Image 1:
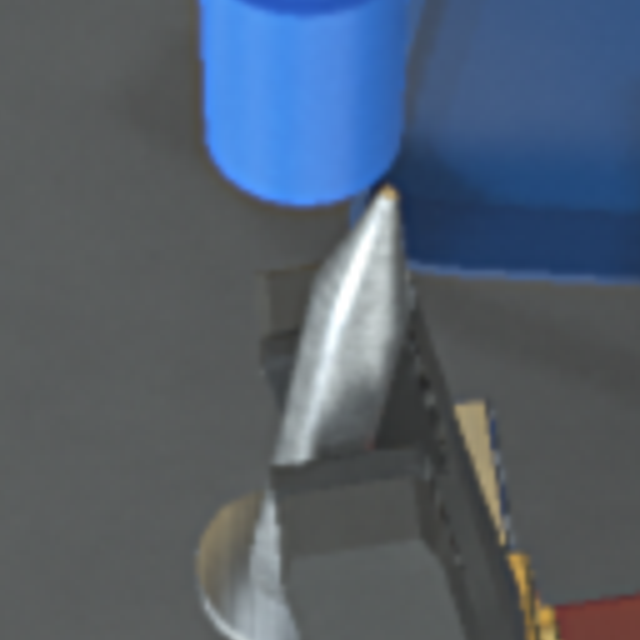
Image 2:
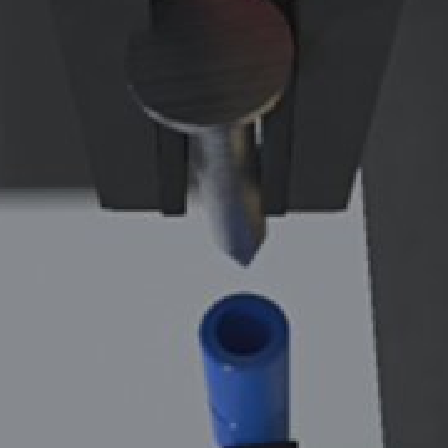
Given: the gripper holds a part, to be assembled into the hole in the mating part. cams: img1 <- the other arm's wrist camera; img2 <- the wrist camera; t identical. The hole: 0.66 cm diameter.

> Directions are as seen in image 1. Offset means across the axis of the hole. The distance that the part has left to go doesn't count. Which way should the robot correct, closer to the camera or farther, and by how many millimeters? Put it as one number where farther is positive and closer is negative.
-1.0 mm
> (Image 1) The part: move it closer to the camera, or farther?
Closer
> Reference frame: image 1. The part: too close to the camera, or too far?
Too far
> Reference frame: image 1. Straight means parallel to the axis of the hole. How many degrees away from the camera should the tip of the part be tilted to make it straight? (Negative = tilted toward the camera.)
-3.1°
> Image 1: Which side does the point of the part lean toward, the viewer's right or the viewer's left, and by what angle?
The viewer's right, 7.8°
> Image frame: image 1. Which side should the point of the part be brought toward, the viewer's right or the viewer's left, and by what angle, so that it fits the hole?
The viewer's left, 7.8°
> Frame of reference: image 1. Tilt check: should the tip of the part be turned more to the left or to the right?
left
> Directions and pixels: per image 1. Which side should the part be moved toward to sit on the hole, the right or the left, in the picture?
left
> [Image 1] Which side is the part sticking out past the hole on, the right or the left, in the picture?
right
